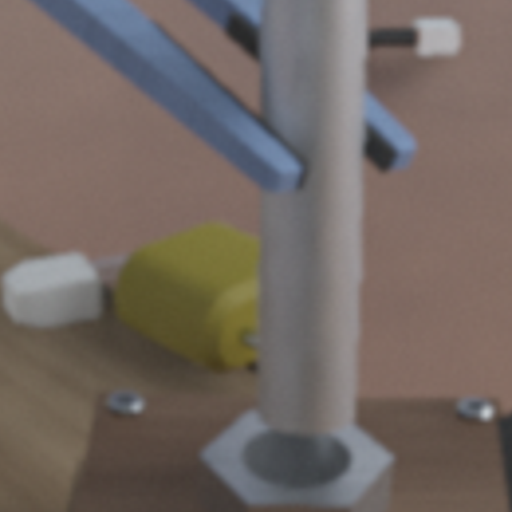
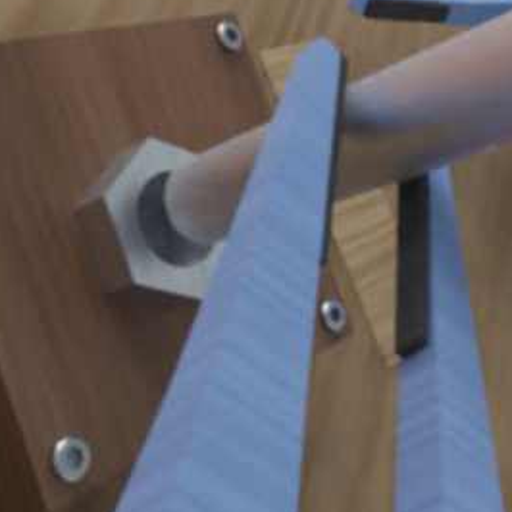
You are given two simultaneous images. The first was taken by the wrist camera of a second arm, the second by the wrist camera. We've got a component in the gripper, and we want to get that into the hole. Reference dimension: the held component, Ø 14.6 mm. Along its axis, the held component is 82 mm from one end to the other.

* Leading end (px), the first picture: [306, 414]
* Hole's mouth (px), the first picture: [296, 456]
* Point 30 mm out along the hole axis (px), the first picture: [305, 280]
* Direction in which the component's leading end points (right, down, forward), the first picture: [0.00, 0.97, 0.23]
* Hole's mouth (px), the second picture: [178, 218]
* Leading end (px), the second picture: [203, 200]
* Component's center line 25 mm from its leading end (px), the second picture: [294, 164]
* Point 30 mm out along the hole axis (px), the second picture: [299, 168]
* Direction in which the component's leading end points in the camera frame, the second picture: [-0.65, 0.30, 0.70]
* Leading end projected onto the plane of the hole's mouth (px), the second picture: [175, 212]
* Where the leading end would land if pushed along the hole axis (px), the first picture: [303, 456]

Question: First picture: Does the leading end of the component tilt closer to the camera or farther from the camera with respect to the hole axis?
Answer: Closer

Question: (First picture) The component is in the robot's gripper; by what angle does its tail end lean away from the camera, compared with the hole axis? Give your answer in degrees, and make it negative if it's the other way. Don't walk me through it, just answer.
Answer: 7

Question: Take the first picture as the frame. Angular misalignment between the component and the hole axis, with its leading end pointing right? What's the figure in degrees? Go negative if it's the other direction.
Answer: 2

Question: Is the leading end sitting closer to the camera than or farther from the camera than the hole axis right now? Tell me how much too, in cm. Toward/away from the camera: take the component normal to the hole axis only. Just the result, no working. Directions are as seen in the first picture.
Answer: 0.02 cm farther
